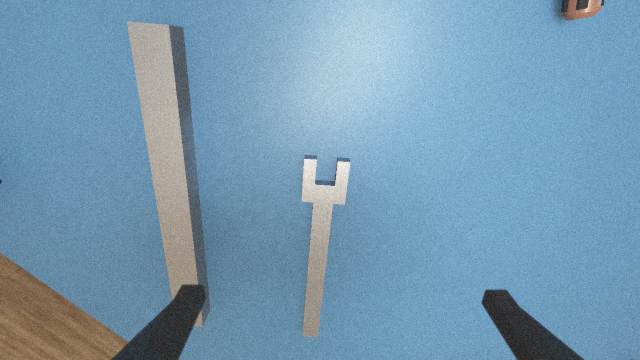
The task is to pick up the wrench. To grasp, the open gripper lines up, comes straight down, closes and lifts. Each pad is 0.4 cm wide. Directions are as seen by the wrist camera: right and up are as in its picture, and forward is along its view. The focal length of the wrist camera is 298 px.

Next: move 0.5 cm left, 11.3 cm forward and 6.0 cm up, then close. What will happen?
The fingers miss it, and close on air.

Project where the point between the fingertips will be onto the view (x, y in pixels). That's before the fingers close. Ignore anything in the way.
(324, 151)
